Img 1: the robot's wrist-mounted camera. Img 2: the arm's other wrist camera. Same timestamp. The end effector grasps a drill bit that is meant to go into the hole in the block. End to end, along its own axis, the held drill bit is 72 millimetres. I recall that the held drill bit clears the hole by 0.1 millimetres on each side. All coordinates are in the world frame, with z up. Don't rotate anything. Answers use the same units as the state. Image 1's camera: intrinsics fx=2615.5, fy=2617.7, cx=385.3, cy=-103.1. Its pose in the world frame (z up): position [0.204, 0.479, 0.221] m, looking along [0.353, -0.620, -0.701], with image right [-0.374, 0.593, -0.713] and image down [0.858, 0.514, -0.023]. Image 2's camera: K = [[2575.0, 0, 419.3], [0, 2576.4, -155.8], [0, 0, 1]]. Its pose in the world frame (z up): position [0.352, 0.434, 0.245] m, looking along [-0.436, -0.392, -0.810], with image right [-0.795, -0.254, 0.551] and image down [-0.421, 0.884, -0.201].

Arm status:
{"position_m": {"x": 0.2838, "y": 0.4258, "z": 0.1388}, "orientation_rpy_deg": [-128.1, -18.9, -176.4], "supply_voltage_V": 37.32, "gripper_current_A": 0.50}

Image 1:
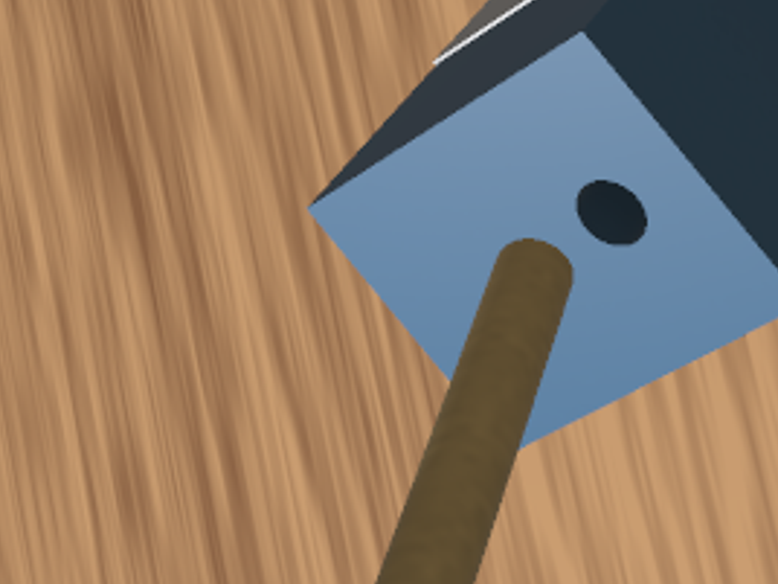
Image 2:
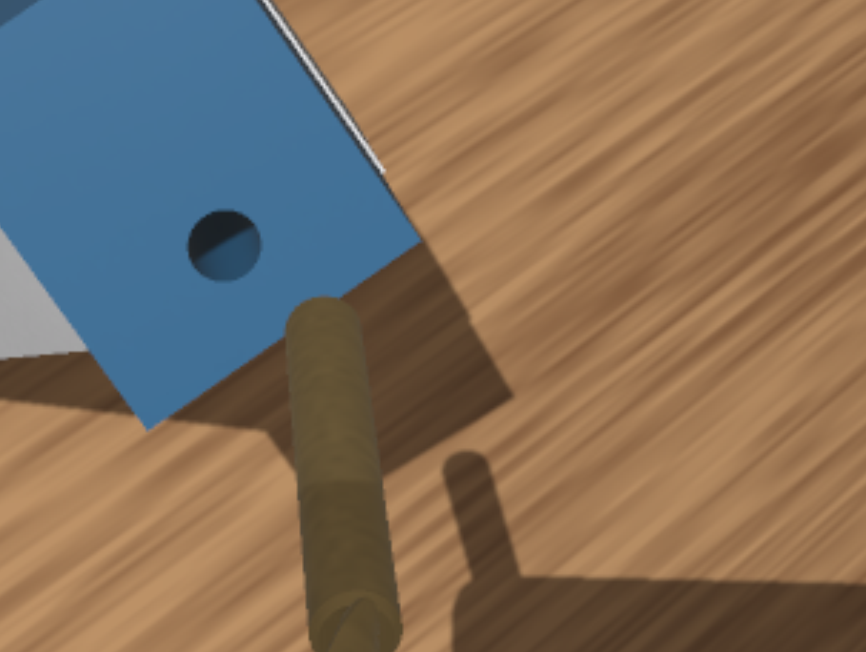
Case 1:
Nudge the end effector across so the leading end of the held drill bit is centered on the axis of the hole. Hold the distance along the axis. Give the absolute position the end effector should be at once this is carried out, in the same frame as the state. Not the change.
{"x": 0.2889, "y": 0.4260, "z": 0.1371}
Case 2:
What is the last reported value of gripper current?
0.50 A
